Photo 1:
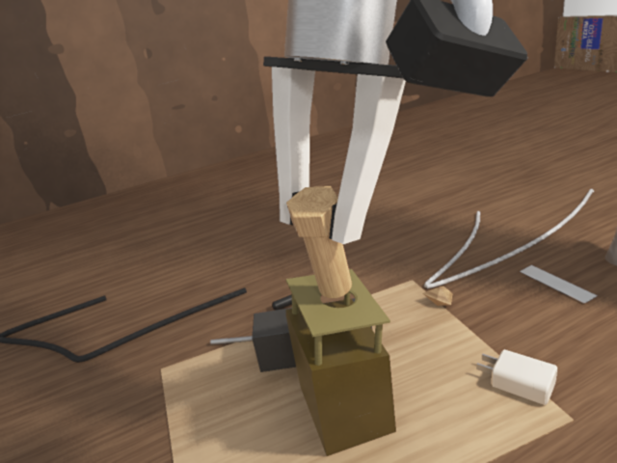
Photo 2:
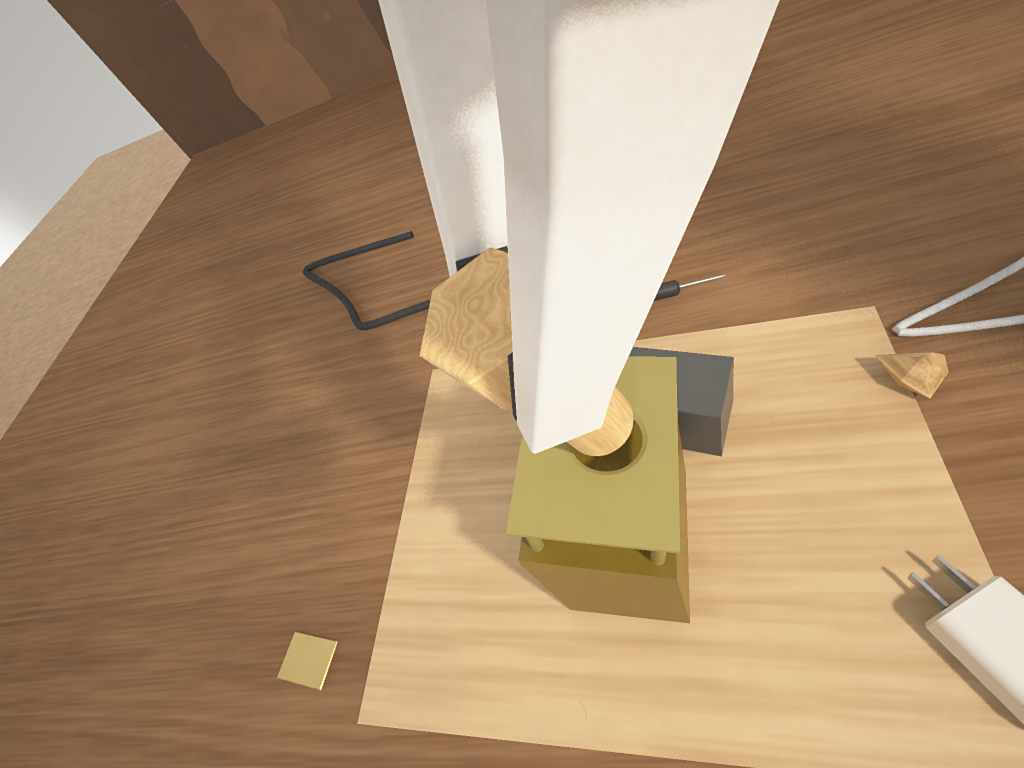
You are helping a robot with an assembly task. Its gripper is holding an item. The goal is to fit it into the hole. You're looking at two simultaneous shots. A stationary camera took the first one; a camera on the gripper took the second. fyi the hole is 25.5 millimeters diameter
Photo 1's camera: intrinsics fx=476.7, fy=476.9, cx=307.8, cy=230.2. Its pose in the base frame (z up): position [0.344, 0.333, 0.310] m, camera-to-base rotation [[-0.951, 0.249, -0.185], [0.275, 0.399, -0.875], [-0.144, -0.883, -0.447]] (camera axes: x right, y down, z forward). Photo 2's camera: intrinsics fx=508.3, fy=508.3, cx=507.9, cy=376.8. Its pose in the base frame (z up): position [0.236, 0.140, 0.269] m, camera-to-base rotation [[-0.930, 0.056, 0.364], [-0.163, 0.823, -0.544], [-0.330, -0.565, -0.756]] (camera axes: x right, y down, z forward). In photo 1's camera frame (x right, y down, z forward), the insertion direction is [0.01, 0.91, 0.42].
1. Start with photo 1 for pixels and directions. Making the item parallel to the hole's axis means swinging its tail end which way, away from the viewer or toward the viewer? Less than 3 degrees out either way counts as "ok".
away

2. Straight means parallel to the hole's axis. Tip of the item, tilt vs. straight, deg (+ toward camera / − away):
-16°

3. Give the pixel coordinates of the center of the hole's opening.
(337, 297)

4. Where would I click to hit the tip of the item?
(335, 287)

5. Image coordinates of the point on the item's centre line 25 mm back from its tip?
(329, 262)

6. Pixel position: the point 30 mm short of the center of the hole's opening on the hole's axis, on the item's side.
(338, 260)

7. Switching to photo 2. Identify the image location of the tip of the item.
(600, 423)

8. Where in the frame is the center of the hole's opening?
(605, 437)

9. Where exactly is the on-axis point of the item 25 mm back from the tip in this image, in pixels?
(572, 397)

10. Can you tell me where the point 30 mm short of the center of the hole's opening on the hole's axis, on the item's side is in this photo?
(601, 391)

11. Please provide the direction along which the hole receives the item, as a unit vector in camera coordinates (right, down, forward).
[0.20, 0.57, 0.80]

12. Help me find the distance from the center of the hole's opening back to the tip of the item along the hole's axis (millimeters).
7.9 mm

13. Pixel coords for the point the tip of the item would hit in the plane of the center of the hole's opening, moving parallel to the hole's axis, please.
(601, 434)

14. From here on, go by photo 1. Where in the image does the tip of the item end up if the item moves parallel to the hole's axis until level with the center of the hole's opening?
(335, 296)

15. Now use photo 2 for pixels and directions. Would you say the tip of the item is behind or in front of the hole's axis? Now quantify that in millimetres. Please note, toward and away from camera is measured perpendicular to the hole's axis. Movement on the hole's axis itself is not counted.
behind, 1.3 mm

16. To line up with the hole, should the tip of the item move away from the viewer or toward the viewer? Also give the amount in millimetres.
toward, 1.3 mm
